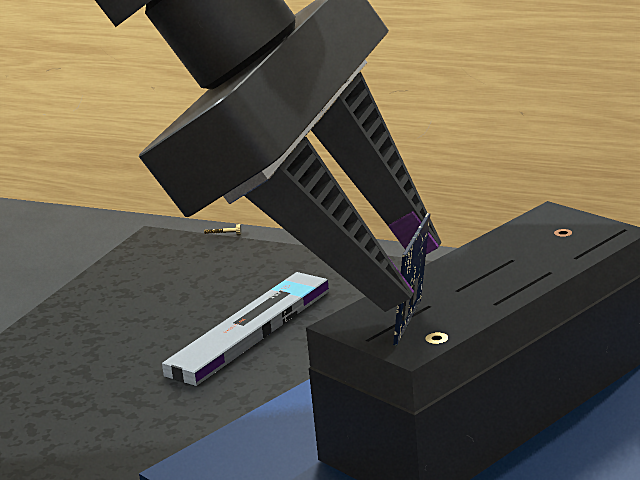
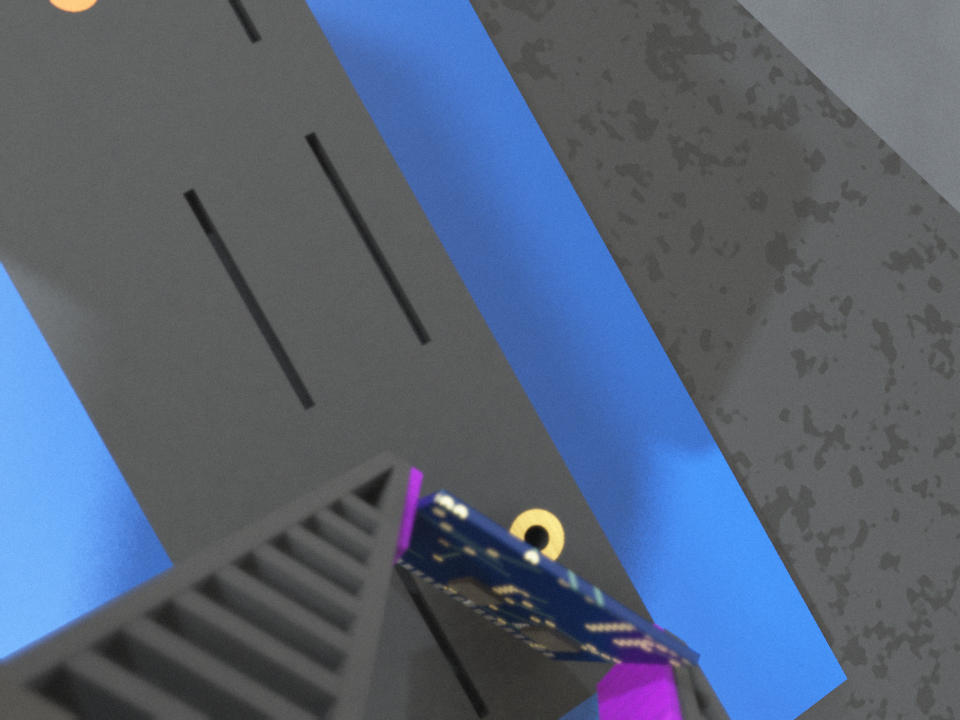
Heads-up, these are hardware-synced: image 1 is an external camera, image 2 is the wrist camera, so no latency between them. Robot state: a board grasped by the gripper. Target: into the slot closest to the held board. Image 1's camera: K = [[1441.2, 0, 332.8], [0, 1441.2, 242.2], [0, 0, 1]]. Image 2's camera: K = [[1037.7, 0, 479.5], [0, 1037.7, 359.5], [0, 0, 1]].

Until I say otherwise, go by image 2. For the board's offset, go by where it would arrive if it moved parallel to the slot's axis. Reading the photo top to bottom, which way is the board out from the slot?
Toward the top
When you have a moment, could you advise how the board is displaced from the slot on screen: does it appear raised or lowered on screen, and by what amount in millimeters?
Raised, 2.6 mm
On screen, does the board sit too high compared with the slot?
Yes
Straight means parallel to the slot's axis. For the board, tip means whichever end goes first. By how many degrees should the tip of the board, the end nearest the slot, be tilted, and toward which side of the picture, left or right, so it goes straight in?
6° to the right
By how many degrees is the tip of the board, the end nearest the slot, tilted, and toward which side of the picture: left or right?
6° to the left
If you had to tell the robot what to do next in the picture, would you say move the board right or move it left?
I'd say move it left.
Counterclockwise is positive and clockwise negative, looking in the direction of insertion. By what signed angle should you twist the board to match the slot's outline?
-28°
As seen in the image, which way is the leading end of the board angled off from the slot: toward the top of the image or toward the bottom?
bottom
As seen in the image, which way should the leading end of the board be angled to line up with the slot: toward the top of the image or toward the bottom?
top
